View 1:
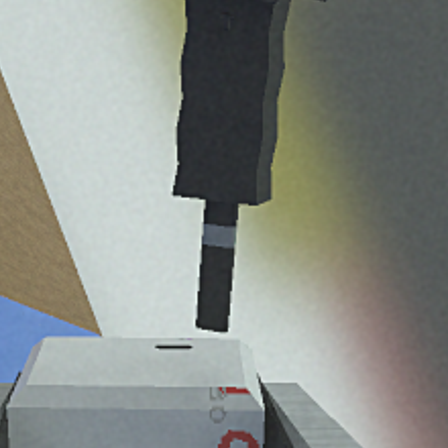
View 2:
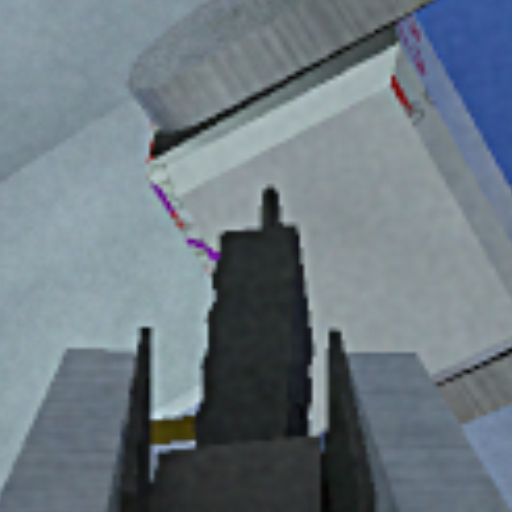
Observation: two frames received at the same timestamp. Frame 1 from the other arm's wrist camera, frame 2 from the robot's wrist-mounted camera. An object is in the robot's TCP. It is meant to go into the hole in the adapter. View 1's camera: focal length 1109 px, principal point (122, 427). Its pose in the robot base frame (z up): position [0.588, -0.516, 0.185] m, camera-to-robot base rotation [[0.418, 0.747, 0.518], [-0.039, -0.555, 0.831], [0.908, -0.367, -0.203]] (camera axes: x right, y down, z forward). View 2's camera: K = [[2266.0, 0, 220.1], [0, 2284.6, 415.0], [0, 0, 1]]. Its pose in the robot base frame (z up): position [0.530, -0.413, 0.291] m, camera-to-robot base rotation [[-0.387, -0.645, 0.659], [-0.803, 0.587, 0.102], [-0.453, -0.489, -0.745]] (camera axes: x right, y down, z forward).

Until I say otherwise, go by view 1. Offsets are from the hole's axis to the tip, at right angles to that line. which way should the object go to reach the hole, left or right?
left
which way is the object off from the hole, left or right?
right
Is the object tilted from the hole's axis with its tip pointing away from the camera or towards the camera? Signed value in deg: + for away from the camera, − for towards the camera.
0
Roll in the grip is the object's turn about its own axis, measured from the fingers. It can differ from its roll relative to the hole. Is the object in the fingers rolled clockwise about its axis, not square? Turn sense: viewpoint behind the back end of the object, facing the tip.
no
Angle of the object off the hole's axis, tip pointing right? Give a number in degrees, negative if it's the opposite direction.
-3
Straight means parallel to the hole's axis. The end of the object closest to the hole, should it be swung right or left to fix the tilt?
It should be swung right.
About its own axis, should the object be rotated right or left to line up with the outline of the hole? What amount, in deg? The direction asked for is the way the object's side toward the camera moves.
22° right
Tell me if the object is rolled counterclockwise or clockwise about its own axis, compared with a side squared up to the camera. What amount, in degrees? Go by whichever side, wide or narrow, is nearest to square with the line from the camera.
Hard to tell from this view: probably between 32° clockwise and 3° clockwise. A closer look or another angle would help.
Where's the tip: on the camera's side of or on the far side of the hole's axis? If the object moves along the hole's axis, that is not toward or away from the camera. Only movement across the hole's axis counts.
camera's side
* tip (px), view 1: (211, 329)
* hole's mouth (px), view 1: (173, 346)
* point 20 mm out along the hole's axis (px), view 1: (175, 169)
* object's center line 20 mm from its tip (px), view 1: (226, 146)
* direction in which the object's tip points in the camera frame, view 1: [-0.05, 0.93, 0.36]
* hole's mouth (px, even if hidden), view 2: (270, 254)
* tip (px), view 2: (272, 210)
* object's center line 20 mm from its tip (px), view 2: (264, 326)
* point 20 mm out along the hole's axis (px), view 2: (269, 384)
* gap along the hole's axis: 3 mm
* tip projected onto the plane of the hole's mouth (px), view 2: (272, 194)
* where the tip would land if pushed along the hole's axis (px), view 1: (211, 353)
